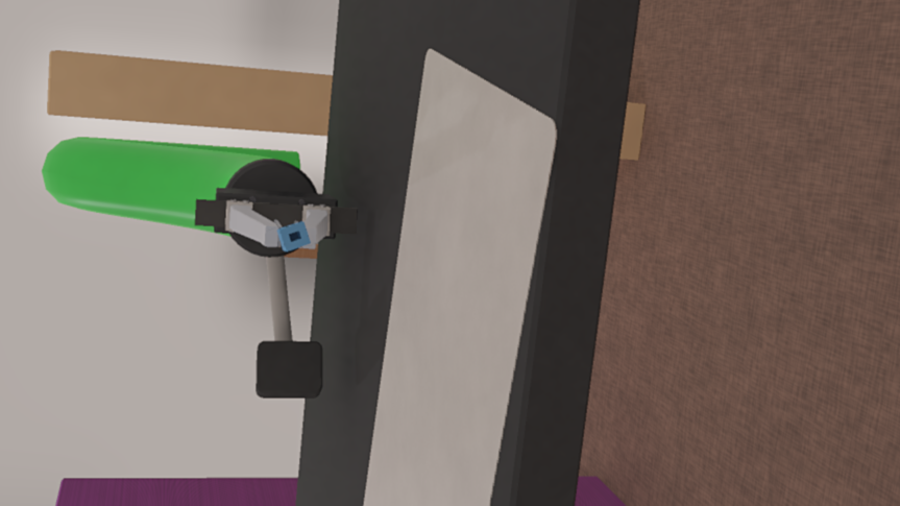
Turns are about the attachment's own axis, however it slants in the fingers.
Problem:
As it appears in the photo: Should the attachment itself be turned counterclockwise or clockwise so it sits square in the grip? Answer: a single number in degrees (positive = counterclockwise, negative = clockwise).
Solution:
-21
